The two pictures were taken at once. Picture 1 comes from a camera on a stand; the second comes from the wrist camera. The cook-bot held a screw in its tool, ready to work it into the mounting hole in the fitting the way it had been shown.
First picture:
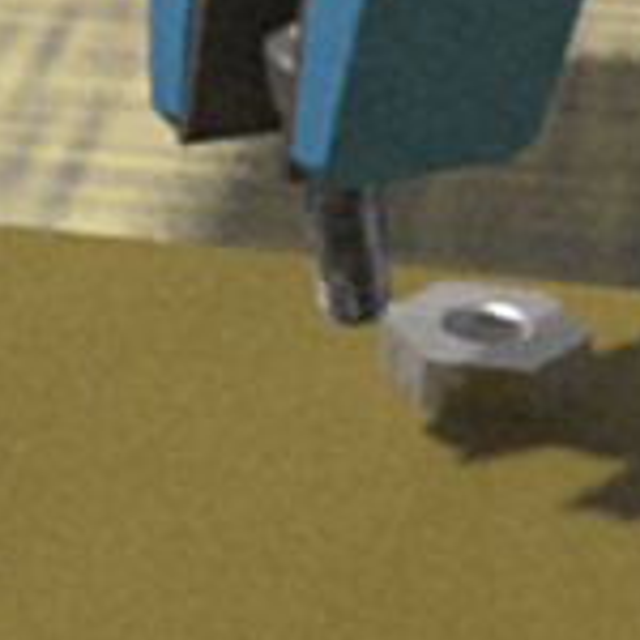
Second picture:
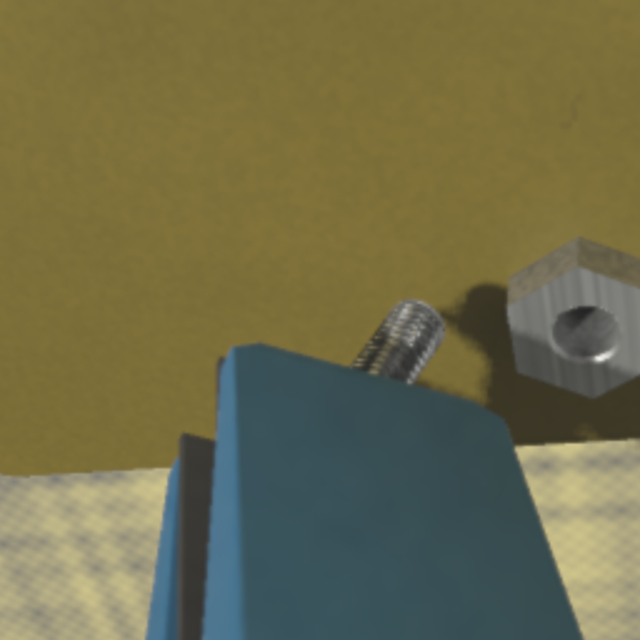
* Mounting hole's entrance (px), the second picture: (585, 334)
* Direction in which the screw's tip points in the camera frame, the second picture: [0.42, -0.67, 0.61]
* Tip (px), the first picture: (355, 303)

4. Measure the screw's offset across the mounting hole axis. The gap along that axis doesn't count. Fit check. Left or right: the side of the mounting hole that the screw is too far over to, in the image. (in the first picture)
Left
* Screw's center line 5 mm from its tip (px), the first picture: (347, 233)
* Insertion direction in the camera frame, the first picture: [-0.01, 0.95, 0.30]
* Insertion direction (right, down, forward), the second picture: [0.10, -0.76, 0.64]

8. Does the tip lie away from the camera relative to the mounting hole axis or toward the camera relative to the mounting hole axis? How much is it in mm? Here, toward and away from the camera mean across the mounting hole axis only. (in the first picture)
Toward, 9.6 mm

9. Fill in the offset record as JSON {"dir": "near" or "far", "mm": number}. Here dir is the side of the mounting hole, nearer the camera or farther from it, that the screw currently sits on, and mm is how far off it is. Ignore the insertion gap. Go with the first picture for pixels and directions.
{"dir": "near", "mm": 9.6}
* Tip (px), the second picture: (419, 323)
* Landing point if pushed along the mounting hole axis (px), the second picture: (426, 272)

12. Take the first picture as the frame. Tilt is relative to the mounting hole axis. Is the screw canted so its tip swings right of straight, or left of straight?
Right

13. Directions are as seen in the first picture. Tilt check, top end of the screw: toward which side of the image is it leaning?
Left
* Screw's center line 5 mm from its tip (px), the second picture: (387, 367)

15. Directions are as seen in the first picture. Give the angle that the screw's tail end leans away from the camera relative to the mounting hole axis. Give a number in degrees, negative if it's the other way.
-18

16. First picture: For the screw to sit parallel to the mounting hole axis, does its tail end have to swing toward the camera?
No
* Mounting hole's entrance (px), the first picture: (485, 324)
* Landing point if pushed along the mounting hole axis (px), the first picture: (351, 391)

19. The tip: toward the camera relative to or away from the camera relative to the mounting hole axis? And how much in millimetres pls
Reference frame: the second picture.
Toward, 4.3 mm

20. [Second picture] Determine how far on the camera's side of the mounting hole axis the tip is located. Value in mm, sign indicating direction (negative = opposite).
4.3
